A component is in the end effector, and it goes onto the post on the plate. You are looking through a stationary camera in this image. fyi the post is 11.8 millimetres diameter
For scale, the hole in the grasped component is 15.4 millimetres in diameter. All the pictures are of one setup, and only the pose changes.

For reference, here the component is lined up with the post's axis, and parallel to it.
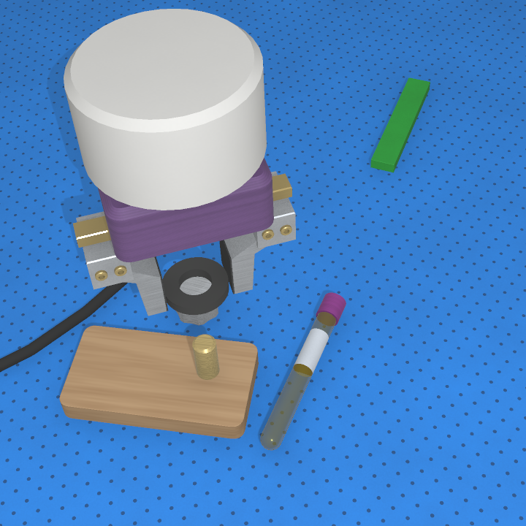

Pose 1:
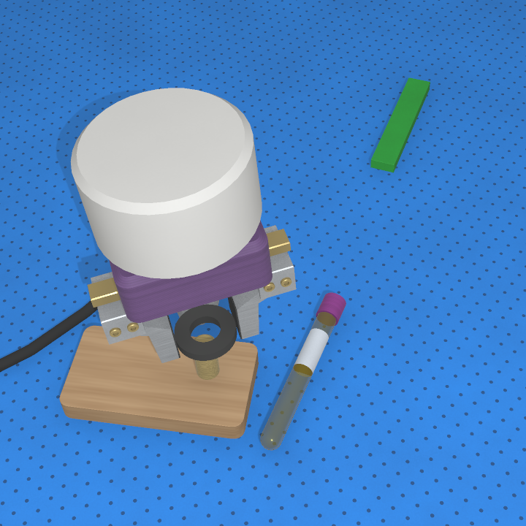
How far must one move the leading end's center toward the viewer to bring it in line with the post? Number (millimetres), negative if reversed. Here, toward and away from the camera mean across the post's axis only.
0.4
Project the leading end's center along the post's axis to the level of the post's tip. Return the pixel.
(207, 340)

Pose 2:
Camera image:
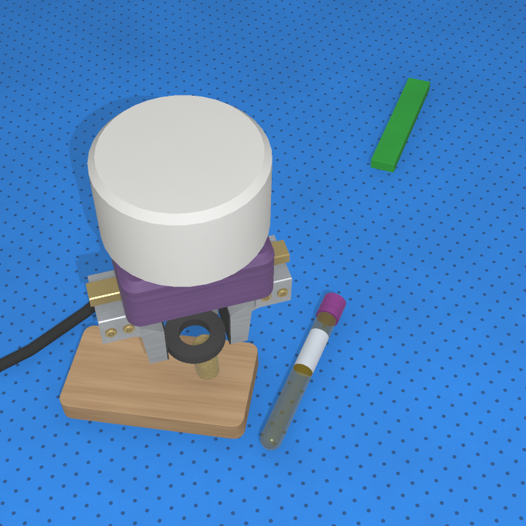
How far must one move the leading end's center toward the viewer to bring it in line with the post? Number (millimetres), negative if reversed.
1.8
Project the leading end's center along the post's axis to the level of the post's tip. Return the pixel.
(195, 340)

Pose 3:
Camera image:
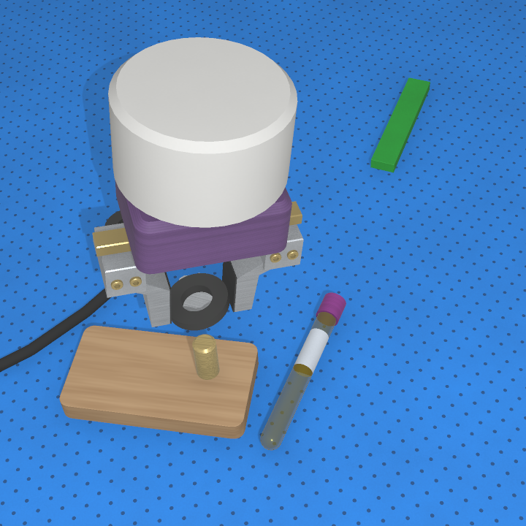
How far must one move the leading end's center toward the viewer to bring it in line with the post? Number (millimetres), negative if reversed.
4.8
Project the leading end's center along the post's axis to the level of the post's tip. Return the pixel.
(203, 334)

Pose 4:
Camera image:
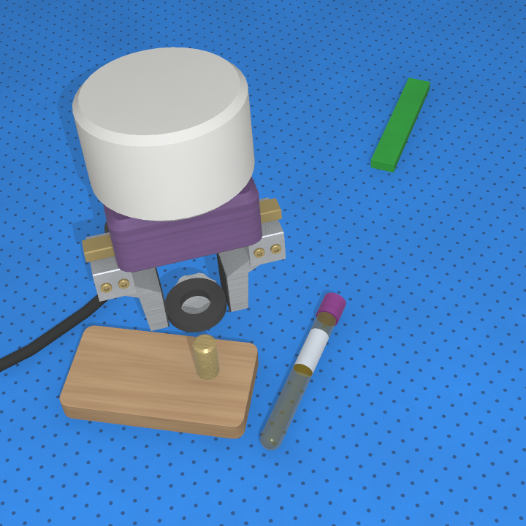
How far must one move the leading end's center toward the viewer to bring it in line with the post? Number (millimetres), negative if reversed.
14.9
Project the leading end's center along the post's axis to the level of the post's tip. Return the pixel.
(198, 318)

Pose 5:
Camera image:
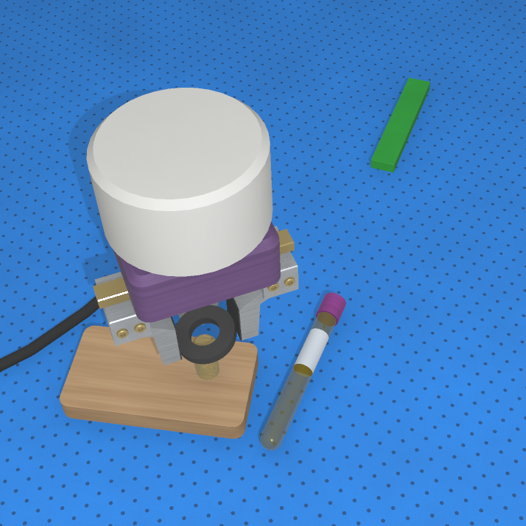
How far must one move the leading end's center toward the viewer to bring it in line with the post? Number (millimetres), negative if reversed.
0.2
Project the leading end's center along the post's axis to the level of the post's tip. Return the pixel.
(207, 341)

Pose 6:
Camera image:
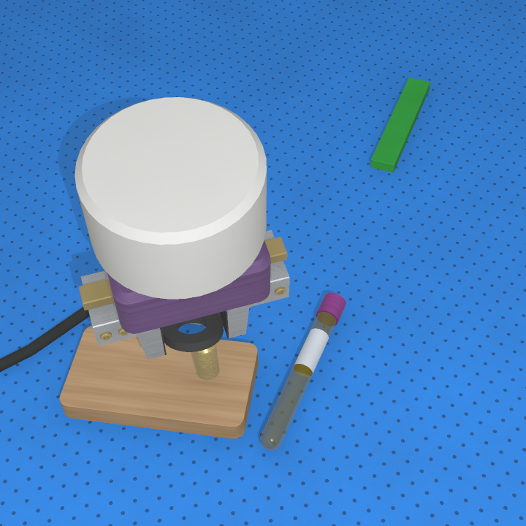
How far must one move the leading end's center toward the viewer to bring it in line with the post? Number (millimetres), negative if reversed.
-0.2
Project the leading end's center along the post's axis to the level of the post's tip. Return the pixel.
(194, 344)

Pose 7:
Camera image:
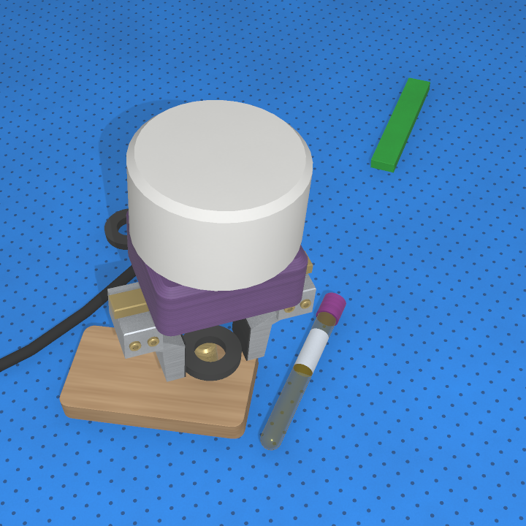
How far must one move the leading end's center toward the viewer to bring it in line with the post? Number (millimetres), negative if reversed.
-11.8
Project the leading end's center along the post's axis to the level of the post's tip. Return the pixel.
(210, 360)
